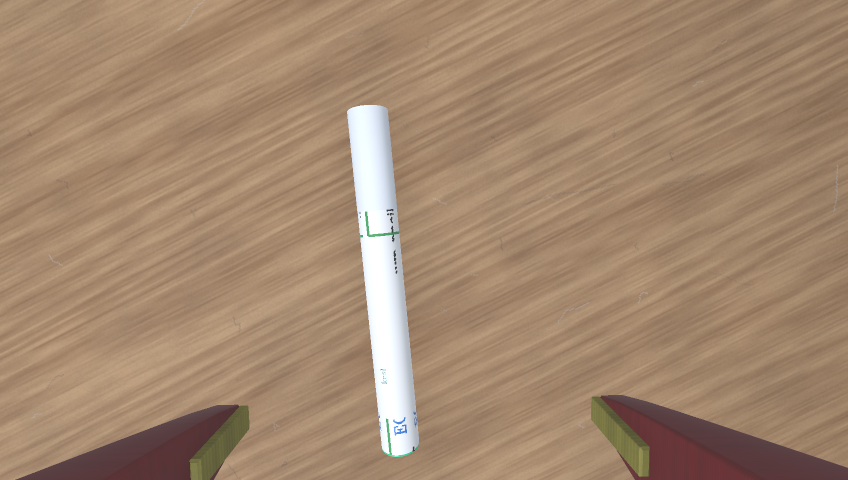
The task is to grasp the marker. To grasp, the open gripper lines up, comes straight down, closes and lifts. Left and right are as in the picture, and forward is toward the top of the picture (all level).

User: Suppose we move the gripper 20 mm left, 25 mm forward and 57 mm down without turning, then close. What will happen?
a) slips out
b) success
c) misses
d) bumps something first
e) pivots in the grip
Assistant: b

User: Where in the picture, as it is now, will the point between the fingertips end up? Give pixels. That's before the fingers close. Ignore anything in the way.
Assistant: [372, 282]
